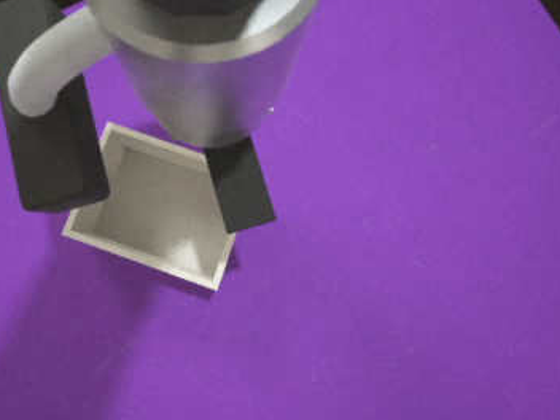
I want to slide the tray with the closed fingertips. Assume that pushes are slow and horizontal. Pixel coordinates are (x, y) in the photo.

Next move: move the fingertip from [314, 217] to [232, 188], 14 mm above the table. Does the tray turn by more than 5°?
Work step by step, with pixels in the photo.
In the photo, it goes mostly left.
The center of mass is at [166, 207].
The push's line passes above the center of mass.
Pushing left, above the center of mass, turns it counterclockwise.
Answer: Yes.
